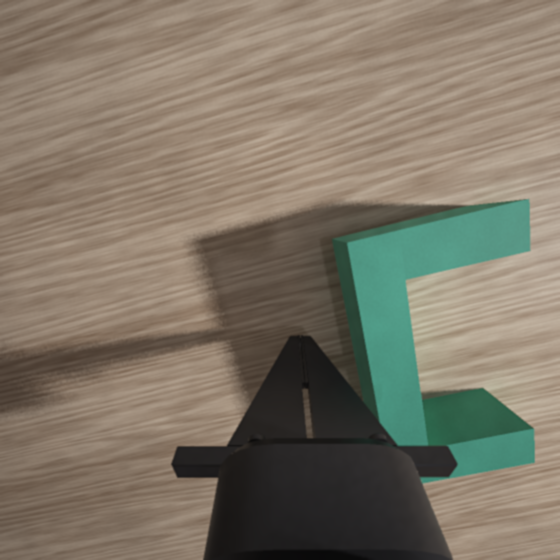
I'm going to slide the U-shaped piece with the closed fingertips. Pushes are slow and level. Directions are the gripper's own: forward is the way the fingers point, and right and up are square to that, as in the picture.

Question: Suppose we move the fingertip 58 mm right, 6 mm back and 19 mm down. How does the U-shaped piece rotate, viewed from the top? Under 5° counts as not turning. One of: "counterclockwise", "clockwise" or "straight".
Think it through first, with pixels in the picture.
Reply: The push goes from (300, 337) to (405, 371).
In the picture, it goes mostly right.
The center of mass is at (412, 352). Projected to the push's height, it's at (409, 349).
The push's line passes below the center of mass.
Pushing right, below the center of mass, turns it counterclockwise.
Answer: counterclockwise
